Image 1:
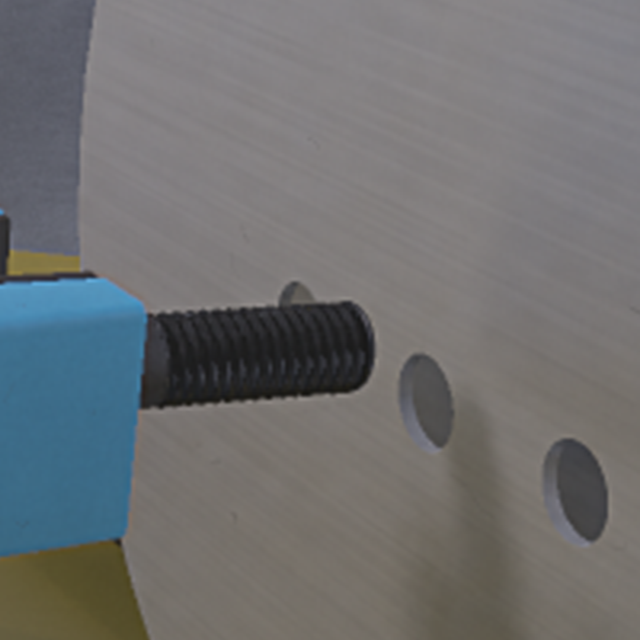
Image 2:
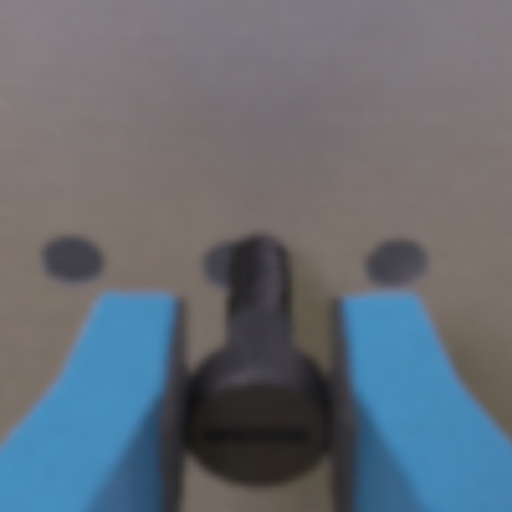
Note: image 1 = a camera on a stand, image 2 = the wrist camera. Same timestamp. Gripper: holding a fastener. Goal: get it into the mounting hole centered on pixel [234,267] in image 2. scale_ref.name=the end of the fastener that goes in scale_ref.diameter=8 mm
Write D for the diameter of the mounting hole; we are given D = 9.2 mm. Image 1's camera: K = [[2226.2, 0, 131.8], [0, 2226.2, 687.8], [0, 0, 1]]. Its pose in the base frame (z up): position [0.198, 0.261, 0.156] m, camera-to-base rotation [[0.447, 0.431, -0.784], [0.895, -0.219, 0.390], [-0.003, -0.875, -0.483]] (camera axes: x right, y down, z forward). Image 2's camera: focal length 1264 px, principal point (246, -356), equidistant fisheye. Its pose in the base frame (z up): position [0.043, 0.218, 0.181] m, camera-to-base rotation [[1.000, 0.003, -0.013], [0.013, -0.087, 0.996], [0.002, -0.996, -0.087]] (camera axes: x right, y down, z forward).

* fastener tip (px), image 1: (352, 346)
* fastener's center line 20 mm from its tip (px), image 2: (258, 334)
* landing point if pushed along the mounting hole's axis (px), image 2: (259, 218)
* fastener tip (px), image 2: (259, 258)
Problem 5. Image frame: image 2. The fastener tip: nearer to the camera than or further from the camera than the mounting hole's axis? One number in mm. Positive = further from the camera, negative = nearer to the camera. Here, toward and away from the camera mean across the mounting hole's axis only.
-8
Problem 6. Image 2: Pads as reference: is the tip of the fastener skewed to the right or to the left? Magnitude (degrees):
0 degrees
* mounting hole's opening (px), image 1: (425, 403)
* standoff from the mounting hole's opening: 10 mm
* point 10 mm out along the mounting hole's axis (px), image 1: (331, 421)
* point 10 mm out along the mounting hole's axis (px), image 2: (232, 307)
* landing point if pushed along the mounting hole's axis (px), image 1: (452, 328)
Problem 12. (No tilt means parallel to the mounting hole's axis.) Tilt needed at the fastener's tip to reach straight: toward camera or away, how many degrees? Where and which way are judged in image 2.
Toward, 6°
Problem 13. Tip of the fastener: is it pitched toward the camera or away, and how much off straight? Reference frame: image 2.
Away, 6°
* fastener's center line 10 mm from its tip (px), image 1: (252, 354)
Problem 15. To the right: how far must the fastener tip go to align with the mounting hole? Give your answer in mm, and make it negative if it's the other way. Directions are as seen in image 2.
-3
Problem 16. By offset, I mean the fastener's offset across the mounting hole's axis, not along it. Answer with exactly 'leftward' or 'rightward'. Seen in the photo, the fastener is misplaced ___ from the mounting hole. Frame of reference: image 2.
rightward
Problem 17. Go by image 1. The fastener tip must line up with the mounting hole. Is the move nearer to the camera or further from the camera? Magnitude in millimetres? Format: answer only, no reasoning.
7 mm further
